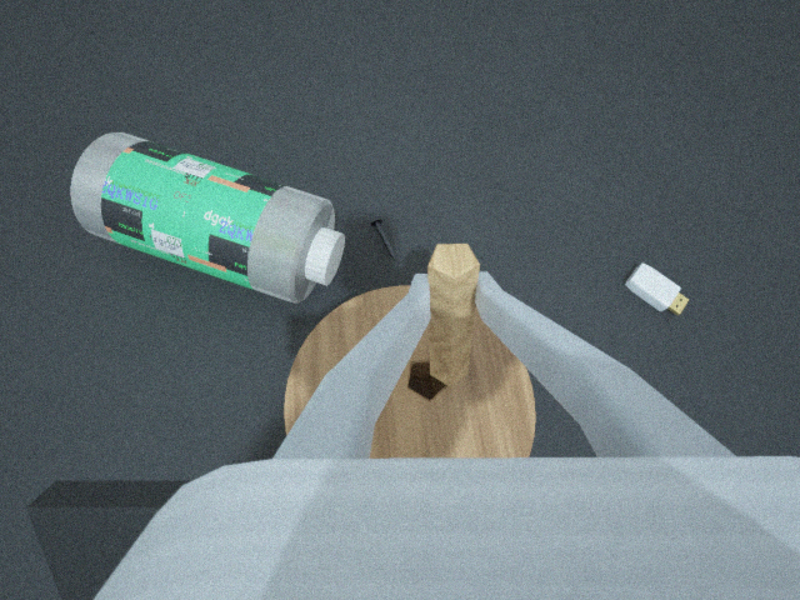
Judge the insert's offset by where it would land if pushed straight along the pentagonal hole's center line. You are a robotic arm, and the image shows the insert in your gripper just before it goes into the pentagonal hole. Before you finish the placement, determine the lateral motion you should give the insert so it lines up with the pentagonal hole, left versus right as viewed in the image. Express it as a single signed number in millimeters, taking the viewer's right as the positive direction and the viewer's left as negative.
-10 mm

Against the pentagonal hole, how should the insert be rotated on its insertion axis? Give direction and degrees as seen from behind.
Anticlockwise 8.4°

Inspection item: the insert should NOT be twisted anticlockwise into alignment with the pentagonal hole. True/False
False

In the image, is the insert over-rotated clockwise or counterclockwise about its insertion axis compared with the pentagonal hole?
clockwise

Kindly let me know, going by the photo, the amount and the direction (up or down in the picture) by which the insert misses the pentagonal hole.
Up, 4 mm

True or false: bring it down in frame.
True

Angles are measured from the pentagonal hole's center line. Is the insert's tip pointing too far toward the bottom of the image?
Yes

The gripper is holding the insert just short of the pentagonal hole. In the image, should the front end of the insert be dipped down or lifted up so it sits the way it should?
up

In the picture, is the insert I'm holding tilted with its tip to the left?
No

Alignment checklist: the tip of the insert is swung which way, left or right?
right
